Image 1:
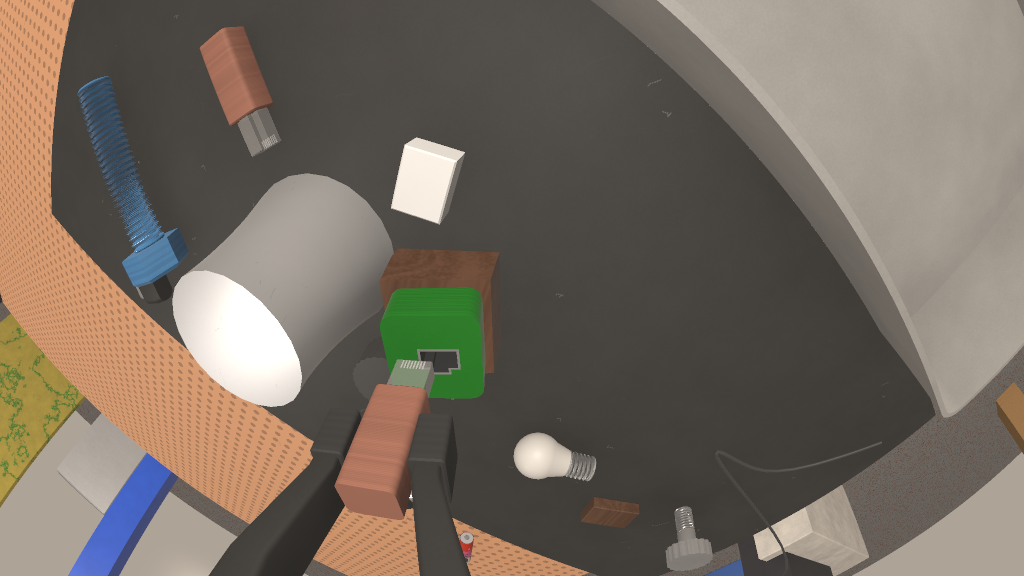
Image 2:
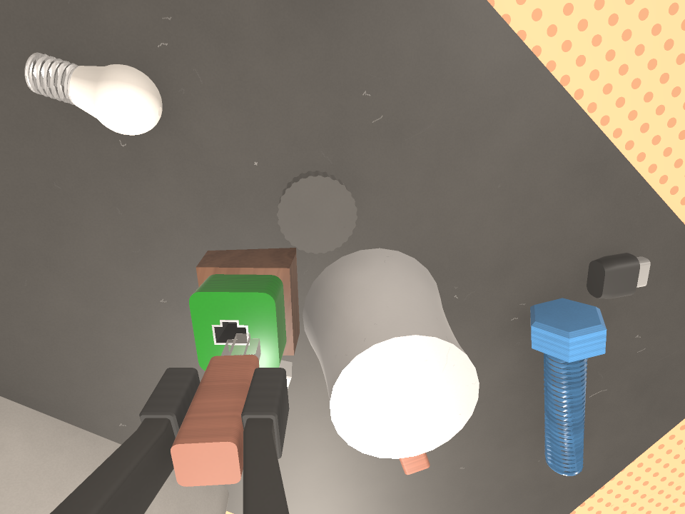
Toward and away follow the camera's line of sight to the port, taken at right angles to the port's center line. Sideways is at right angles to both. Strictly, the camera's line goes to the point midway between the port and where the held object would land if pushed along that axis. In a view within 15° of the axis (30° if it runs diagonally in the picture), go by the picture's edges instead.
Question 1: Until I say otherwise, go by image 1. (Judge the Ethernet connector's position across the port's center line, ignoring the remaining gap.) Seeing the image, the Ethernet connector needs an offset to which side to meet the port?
The right
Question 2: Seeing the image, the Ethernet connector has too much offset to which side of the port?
The left
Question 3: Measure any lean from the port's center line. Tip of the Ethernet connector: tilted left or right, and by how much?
Right by 5°
